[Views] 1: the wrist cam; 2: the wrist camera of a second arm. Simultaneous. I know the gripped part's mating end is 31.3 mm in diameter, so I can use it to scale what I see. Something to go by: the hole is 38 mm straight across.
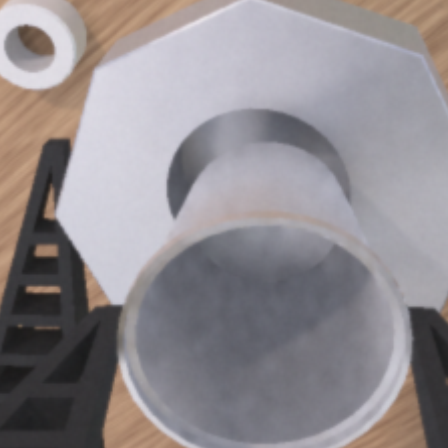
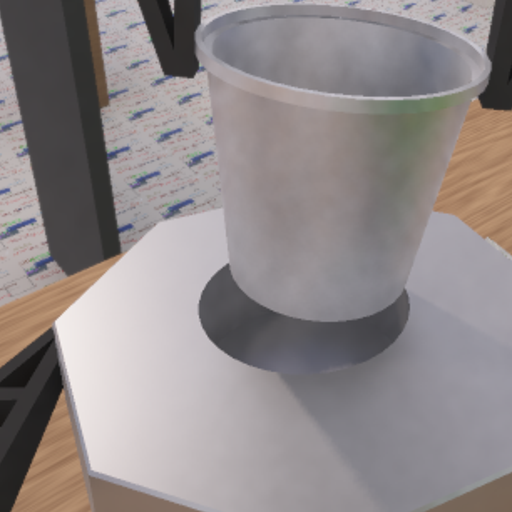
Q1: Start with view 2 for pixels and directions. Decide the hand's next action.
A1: Swing the gripped part's rear end 5 degrees left, pivoting on its leading end. Move the gripped part 3 mm left. Then push it straight in.
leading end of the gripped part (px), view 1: (266, 214)
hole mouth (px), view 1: (258, 194)
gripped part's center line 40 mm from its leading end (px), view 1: (265, 343)
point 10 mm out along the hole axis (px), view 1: (252, 219)
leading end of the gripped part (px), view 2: (318, 264)
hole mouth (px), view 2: (304, 299)
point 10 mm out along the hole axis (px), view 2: (304, 253)
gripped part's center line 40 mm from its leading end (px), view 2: (343, 49)
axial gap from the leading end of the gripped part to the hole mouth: 8 mm
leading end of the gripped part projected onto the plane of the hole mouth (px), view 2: (318, 300)
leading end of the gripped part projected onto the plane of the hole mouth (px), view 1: (270, 195)
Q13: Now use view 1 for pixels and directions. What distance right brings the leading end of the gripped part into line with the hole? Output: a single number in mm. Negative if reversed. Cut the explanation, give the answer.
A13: -3
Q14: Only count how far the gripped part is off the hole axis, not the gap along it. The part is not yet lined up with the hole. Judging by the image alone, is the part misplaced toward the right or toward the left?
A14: Toward the right
